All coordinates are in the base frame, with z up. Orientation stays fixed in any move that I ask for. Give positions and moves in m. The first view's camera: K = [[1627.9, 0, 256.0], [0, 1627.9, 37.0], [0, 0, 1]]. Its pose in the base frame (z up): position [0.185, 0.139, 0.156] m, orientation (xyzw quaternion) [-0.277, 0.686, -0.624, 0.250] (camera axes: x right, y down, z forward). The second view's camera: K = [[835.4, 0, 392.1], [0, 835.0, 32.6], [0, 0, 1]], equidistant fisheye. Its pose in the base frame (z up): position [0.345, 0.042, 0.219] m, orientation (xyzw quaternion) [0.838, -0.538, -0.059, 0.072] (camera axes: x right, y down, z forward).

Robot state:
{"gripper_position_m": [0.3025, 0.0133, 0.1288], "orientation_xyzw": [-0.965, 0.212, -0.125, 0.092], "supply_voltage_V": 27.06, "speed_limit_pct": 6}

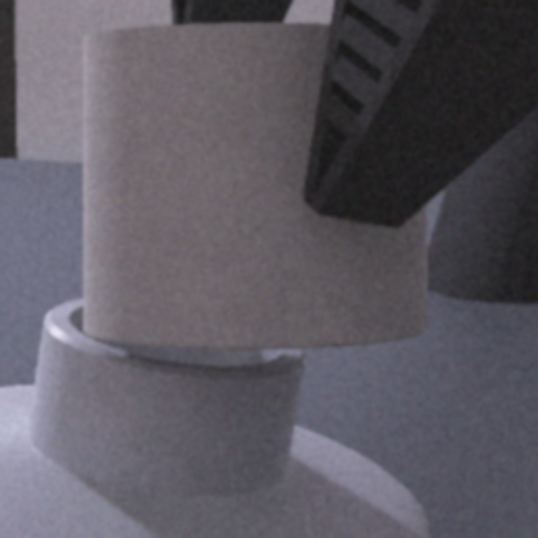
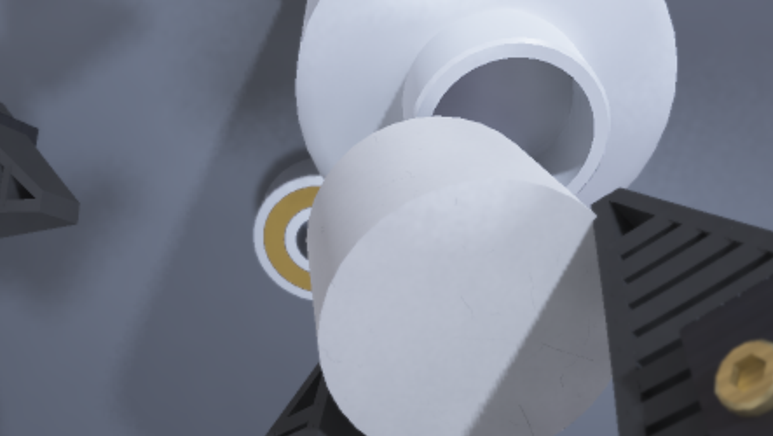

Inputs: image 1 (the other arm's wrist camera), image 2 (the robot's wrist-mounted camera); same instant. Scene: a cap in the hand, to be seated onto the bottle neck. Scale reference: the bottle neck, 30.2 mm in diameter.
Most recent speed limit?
6%

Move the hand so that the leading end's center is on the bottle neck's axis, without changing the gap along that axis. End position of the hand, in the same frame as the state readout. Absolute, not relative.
[0.3192, 0.0078, 0.1297]
